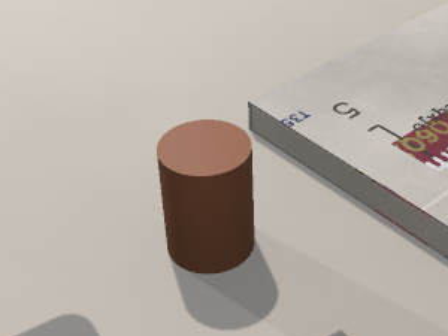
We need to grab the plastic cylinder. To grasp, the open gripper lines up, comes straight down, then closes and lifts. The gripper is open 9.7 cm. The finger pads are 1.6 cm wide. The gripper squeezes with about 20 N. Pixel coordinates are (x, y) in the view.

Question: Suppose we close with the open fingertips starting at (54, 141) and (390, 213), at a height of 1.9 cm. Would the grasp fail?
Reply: No
